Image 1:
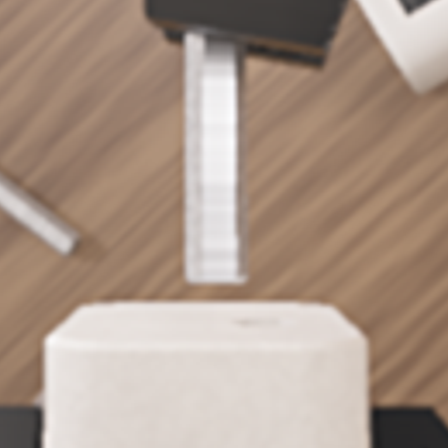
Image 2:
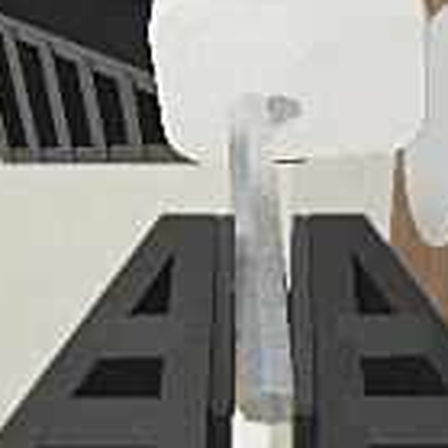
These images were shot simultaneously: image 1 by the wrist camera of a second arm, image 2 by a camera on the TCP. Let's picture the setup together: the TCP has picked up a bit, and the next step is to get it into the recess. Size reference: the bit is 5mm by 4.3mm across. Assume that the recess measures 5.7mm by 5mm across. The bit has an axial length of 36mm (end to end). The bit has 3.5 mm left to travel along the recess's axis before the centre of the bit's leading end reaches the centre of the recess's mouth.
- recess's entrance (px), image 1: (264, 322)
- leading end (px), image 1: (216, 281)
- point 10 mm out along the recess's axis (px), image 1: (264, 198)
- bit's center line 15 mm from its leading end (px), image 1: (216, 93)
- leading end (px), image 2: (248, 107)
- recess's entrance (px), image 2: (278, 113)
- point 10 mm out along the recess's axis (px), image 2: (279, 177)
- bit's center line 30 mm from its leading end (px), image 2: (264, 343)
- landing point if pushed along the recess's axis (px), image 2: (249, 87)
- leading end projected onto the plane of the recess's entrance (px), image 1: (216, 326)
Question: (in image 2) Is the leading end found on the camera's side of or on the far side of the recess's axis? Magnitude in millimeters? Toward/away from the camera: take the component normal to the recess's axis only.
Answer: camera's side, 4 mm
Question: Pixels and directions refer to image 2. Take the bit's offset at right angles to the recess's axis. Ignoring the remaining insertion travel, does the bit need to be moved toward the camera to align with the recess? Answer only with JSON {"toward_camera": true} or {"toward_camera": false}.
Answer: {"toward_camera": false}
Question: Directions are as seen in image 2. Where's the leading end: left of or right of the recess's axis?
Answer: left
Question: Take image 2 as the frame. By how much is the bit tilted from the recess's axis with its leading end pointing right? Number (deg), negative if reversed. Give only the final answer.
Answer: -3
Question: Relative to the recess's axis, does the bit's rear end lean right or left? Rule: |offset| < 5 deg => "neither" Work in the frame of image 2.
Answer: neither
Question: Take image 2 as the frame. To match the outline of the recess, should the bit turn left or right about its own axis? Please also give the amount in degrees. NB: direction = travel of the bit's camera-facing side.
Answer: right, 5 deg
